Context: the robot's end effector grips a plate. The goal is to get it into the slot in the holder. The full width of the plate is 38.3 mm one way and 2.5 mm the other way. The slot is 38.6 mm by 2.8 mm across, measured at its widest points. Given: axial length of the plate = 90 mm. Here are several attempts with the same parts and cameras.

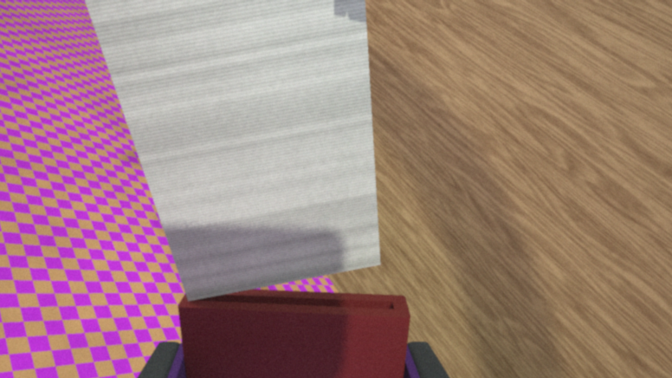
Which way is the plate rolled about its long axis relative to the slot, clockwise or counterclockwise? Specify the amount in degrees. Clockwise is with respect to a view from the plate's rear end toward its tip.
11 degrees counterclockwise

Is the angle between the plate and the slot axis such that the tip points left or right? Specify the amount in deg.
9 degrees right

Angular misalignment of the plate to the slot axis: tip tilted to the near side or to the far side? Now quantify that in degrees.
9 degrees to the far side

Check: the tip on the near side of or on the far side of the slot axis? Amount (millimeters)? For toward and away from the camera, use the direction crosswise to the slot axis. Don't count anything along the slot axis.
2.5 mm to the far side

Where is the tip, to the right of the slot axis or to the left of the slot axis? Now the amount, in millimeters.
1.8 mm left

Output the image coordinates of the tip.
(284, 279)

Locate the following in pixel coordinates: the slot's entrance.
(293, 301)

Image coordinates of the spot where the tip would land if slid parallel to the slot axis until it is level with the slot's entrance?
(284, 294)

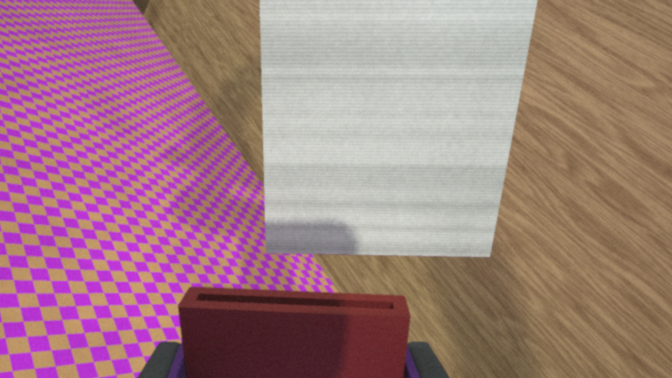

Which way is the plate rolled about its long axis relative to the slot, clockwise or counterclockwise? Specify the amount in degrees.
2 degrees counterclockwise

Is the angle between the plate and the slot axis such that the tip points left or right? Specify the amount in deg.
0 degrees

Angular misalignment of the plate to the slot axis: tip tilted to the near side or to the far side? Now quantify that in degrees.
0 degrees

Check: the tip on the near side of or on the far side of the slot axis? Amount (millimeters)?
4.0 mm to the near side

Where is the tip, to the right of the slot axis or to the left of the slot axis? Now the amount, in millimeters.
14.8 mm right

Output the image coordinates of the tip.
(375, 252)

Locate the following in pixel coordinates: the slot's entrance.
(293, 301)

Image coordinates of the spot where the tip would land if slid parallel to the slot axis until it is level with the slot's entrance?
(371, 315)

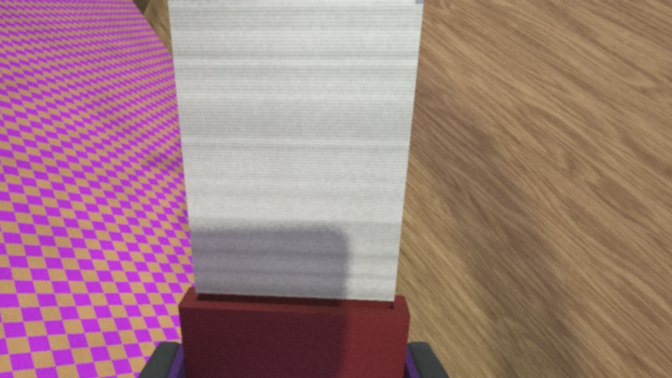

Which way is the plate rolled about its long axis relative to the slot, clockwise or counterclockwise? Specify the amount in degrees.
0 degrees

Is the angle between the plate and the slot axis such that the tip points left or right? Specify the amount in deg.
0 degrees

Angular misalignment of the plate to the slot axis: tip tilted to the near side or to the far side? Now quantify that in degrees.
0 degrees

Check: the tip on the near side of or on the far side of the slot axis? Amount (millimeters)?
0.0 mm

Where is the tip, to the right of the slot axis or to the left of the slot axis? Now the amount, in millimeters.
0.0 mm

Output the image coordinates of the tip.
(293, 294)

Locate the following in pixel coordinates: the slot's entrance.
(293, 301)

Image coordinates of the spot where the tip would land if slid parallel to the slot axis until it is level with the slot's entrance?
(293, 301)

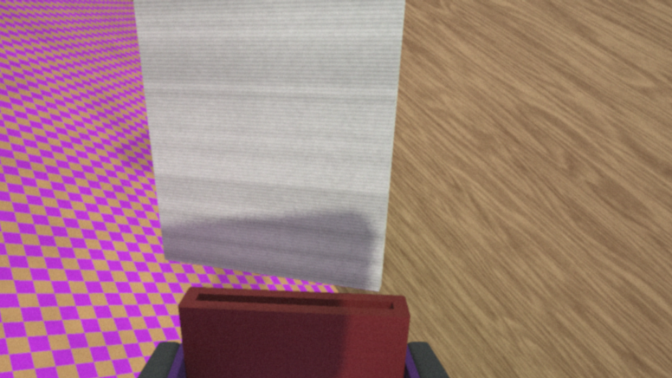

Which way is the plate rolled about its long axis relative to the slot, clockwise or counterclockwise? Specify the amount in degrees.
13 degrees clockwise

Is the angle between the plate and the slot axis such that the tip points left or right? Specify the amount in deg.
0 degrees

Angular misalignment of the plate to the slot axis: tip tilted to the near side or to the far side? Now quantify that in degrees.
0 degrees

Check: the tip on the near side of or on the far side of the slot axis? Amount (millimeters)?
8.5 mm to the near side

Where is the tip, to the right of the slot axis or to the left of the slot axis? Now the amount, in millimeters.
4.8 mm left

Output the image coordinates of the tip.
(267, 272)

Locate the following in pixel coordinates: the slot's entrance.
(293, 301)

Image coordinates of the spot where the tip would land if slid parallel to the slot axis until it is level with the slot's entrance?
(268, 325)

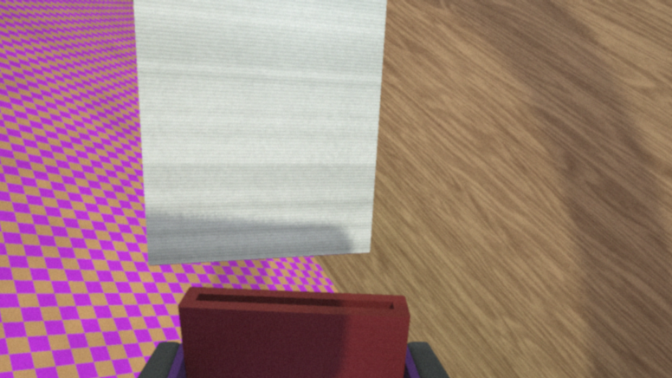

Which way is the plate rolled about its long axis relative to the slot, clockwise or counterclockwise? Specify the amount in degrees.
22 degrees counterclockwise

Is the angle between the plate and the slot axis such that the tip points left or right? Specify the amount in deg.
2 degrees left

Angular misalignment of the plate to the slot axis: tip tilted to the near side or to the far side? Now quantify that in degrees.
9 degrees to the near side

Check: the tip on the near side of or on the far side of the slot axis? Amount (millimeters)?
6.9 mm to the near side

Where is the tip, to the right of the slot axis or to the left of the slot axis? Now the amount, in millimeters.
5.1 mm left

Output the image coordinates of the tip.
(265, 257)

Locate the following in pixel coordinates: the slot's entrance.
(293, 301)

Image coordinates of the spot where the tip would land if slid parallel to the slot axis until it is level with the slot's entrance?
(266, 320)

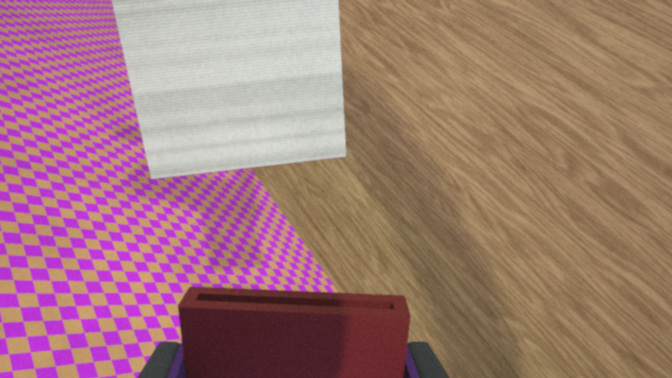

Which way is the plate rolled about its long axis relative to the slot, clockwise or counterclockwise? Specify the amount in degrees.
10 degrees counterclockwise

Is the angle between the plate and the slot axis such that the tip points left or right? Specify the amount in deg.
5 degrees right

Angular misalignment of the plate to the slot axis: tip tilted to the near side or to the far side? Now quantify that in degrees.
0 degrees

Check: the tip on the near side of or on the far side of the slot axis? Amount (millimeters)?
11.9 mm to the far side

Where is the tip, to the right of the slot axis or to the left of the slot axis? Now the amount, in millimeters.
8.1 mm left

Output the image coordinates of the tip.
(249, 166)

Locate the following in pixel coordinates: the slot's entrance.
(293, 301)

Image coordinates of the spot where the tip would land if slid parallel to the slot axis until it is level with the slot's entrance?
(253, 274)

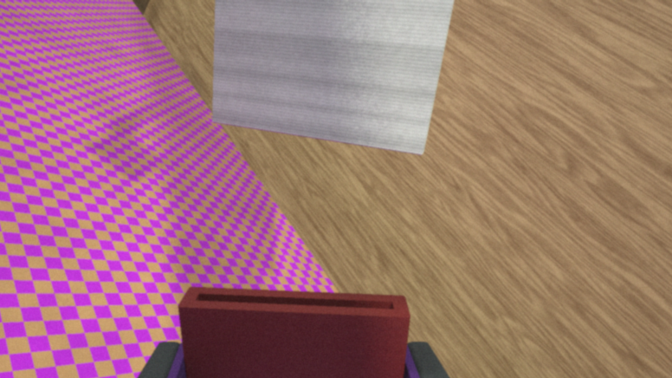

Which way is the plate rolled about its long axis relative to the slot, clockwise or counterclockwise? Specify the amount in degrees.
17 degrees clockwise

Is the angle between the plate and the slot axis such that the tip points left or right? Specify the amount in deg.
5 degrees left

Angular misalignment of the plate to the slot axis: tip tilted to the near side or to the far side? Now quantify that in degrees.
1 degree to the near side

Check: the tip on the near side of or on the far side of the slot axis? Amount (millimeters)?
2.6 mm to the far side

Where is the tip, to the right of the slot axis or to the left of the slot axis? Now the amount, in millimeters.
3.1 mm right

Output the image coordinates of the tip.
(311, 137)

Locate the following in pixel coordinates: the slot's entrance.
(293, 301)

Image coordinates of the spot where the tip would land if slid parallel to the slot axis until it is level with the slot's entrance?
(309, 294)

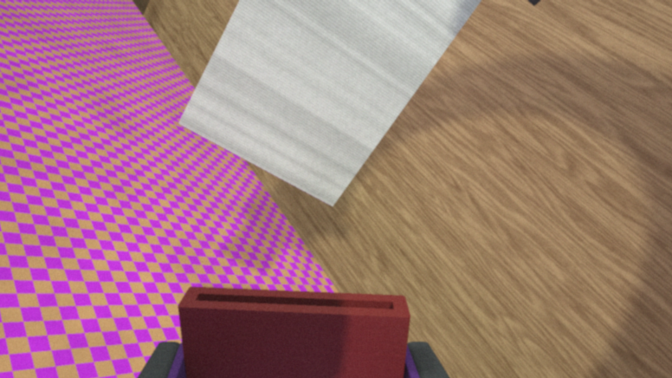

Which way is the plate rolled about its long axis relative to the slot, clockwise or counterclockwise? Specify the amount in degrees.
13 degrees counterclockwise

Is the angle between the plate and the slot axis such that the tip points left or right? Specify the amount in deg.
32 degrees left

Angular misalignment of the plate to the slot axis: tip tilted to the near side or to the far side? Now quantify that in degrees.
7 degrees to the far side

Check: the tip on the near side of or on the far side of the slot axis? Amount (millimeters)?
21.5 mm to the far side

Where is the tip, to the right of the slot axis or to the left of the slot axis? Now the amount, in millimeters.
6.5 mm left

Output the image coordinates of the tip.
(260, 166)

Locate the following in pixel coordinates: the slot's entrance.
(293, 301)

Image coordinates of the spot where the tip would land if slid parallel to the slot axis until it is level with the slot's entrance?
(262, 256)
